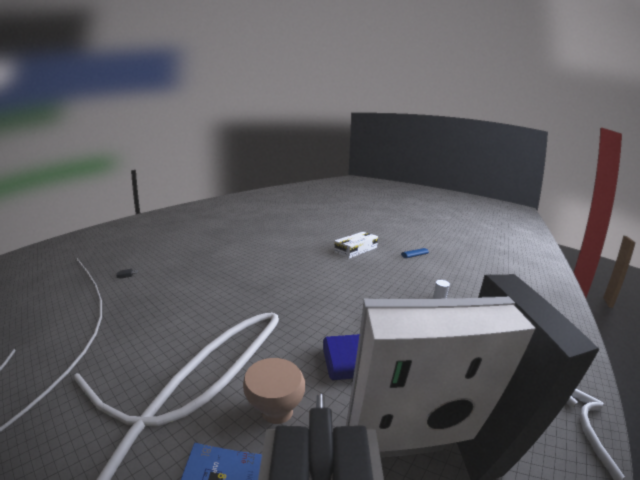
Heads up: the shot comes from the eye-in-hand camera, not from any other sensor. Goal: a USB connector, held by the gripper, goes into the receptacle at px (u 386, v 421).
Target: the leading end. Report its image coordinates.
(320, 400)

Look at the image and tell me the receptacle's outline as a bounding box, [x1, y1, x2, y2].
[380, 415, 391, 428]

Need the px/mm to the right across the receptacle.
2.7

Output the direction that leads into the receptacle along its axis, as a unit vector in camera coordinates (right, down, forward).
[0.02, -0.35, 0.94]

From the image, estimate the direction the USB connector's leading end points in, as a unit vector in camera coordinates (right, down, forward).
[-0.01, -0.44, 0.90]

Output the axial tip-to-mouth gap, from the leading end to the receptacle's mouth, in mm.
2 mm

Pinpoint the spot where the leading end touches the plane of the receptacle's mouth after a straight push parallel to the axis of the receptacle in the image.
(320, 395)

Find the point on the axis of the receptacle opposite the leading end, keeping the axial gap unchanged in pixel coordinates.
(386, 426)

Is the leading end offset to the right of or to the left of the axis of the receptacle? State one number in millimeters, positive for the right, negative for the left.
-22

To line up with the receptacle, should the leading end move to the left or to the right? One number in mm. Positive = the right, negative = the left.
22

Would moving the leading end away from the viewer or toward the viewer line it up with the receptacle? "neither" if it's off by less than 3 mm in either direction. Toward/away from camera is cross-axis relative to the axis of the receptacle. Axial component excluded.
Away

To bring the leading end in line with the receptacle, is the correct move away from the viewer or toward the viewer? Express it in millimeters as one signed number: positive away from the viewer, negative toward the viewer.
20

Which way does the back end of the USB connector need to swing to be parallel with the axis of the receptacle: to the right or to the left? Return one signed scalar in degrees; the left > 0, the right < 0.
1

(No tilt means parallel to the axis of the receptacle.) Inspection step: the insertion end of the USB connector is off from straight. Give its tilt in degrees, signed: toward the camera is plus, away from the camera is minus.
6°

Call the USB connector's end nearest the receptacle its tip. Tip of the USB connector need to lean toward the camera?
No
